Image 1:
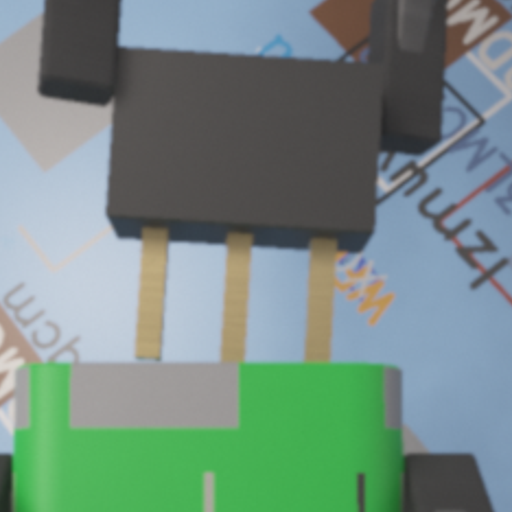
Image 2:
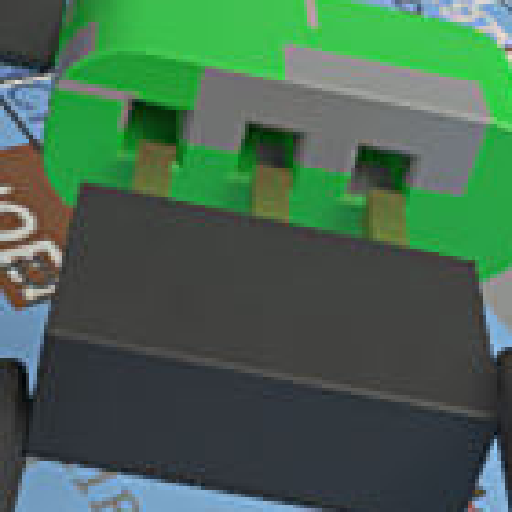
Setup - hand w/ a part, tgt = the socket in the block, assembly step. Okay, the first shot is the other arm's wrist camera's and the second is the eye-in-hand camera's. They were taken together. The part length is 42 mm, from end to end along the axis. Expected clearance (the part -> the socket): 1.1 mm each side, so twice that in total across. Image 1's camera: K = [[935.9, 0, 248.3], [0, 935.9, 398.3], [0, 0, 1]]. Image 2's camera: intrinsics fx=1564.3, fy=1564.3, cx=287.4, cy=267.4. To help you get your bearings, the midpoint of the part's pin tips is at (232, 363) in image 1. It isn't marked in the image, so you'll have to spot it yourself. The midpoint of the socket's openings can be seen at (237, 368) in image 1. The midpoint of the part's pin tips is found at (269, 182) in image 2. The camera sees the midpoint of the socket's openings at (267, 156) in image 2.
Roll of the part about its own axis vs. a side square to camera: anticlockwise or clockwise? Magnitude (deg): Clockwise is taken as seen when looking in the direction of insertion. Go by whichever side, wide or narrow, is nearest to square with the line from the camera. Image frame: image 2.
clockwise, 11°

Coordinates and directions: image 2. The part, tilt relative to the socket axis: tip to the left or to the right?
right

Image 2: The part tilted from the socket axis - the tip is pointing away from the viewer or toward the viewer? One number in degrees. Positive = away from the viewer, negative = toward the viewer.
1

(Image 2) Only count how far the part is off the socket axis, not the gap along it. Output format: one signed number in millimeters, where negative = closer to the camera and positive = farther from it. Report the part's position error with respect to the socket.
3

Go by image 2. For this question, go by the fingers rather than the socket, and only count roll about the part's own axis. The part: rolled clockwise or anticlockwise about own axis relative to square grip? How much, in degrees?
clockwise, 15°
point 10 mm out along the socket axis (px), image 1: (237, 297)
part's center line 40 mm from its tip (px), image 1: (248, 89)
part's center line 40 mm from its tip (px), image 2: (260, 419)
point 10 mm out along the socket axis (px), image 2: (271, 205)
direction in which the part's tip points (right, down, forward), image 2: [0.01, -0.53, 0.85]
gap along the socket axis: 1 mm
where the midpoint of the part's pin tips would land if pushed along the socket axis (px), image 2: (268, 177)
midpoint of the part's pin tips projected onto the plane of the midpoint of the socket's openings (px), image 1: (232, 370)

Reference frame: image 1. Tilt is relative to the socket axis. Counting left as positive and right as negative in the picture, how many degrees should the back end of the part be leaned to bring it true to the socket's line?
3°

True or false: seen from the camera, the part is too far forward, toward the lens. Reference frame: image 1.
False

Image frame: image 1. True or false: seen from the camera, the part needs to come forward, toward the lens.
True
